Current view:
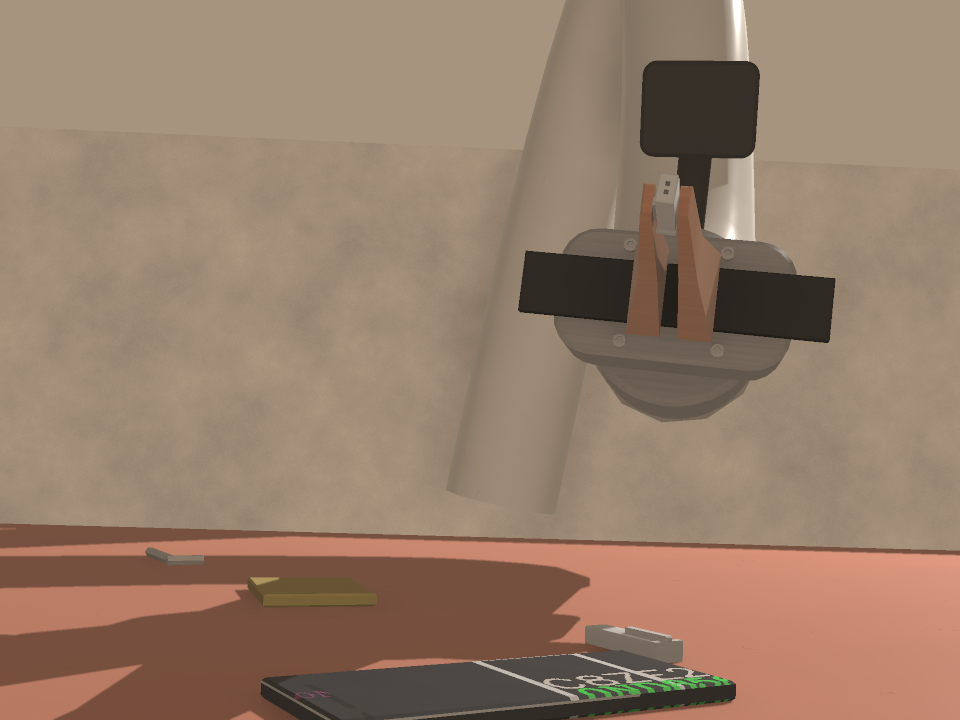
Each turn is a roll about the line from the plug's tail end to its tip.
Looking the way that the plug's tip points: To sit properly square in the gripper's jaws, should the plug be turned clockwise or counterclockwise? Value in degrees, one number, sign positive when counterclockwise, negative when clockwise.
-4
